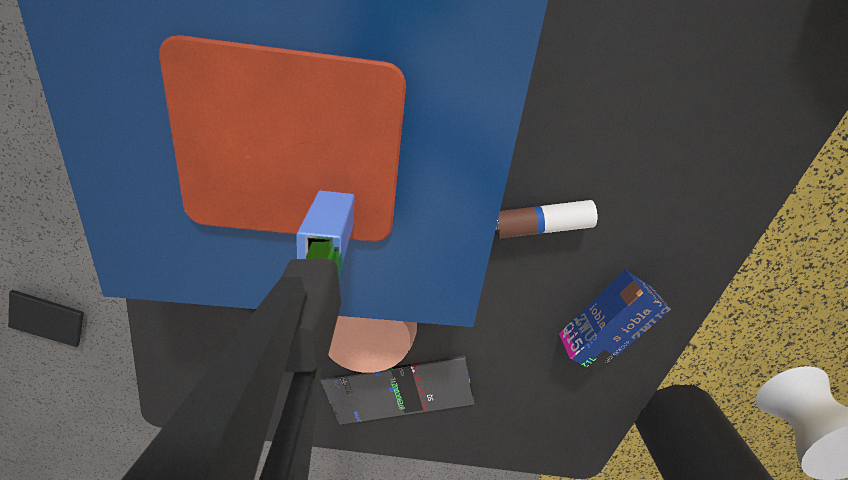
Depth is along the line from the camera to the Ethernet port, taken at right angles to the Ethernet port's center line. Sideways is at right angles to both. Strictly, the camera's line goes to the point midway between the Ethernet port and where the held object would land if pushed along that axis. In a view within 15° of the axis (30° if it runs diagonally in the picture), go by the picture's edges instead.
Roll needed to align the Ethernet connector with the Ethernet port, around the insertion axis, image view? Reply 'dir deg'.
cw 7
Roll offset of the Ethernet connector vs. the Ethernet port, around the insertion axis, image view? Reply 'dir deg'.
ccw 7
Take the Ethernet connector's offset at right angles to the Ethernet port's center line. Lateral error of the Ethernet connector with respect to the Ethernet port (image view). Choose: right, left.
Right
